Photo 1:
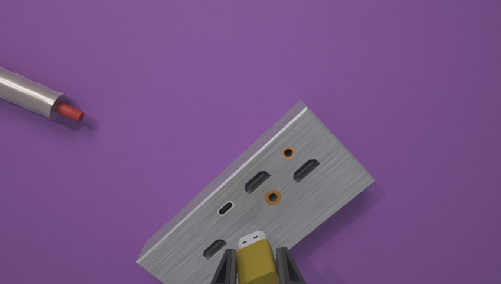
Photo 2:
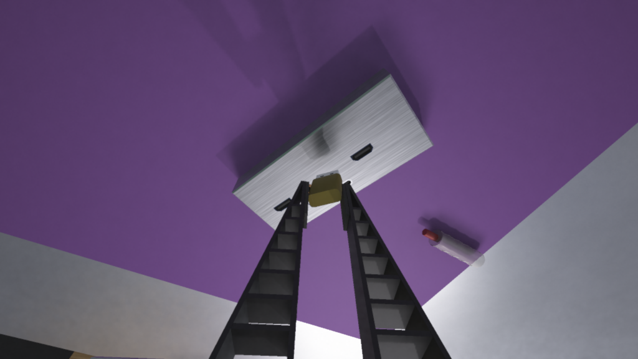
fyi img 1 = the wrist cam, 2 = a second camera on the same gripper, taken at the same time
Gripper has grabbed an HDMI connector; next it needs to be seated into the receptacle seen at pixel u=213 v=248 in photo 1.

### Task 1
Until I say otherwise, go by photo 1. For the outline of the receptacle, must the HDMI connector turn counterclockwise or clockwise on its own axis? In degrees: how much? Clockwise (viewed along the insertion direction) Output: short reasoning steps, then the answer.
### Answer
Across its tip, its midline runs from (238, 242) to (263, 231)
Matched to the receptacle, that would run from (241, 245) to (260, 228)
So it's rolled about 20° clockwise
Answer: 20° counterclockwise

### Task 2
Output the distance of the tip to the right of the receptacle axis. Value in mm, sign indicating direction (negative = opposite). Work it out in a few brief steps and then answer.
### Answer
Tip at (250, 237), receptacle at (213, 248)
Gap along the axis ≈ 9.1 mm
Pushed straight in, it lands at (250, 227)
Its miss has a component of 35.2 px right
Scale that way ≈ 1.85 px/mm
Offset = 35.2 / 1.85 = 19.0 mm
Answer: 19.0

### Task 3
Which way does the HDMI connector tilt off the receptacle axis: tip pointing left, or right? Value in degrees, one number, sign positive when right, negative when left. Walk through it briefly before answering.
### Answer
Tip at (250, 237)
20 mm back along its center line: (256, 266)
If it were straight, that would be at (251, 263)
The difference has a component of 5.6 px right
At about 2.2 px/mm, that's 5.6 / 2.2 = 2.5 mm
Its rear end leans asin(2.5 / 20) = 7° that way, so its tip points left
Answer: -7

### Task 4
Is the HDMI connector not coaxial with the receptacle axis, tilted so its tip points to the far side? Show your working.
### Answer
Tip at (250, 237)
20 mm back along its center line: (256, 266)
If it were straight, that would be at (251, 263)
The difference has a component of 3.6 px to the far side
At about 1.85 px/mm, that's 3.6 / 1.85 = 1.9 mm
Its rear end leans asin(1.9 / 20) = 5° that way, so its tip points to the near side
Answer: No

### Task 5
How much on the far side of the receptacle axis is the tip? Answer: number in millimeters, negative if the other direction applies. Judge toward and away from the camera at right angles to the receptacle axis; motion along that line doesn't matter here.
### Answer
-15.0
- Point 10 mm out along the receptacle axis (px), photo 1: (211, 260)
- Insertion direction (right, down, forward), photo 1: [0.00, -0.31, 0.95]
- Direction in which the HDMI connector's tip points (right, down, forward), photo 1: [-0.12, -0.41, 0.90]
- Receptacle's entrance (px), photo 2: (362, 153)
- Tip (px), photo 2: (328, 175)
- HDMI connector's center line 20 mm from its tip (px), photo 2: (325, 189)
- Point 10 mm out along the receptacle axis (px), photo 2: (364, 160)
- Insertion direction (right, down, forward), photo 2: [0.00, -0.52, 0.85]
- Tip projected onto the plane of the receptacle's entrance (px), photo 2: (328, 168)
